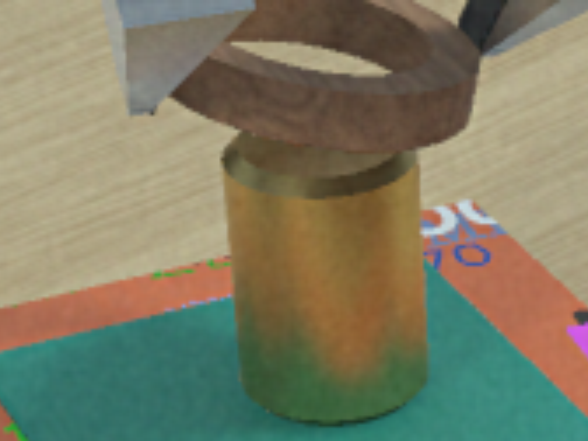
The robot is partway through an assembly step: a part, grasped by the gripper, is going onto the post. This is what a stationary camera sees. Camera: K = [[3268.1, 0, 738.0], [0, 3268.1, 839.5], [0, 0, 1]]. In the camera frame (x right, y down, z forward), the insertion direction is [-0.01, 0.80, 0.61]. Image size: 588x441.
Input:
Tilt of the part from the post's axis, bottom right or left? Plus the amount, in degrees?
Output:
12° left
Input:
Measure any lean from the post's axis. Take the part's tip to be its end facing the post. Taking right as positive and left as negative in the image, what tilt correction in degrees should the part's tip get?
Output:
12°
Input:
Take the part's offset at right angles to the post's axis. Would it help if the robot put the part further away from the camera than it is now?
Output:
No
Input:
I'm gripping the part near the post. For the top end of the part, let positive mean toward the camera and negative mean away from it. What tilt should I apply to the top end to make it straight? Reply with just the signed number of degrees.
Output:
4
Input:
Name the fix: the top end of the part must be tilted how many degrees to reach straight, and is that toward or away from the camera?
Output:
4 degrees toward the camera
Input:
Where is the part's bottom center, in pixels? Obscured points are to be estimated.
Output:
[307, 86]
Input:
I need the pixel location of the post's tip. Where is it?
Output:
[319, 140]
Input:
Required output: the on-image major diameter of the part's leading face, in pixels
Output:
332
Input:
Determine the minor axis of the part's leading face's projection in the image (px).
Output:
115
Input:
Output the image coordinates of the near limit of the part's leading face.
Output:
[314, 148]
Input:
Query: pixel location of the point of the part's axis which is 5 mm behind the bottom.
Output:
[313, 49]
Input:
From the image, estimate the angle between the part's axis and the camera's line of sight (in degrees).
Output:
70
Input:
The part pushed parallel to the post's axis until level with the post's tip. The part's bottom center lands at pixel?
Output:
[311, 132]
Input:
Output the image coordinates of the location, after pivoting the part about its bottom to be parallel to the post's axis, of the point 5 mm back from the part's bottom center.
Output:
[305, 50]
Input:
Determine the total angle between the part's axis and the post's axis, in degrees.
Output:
12
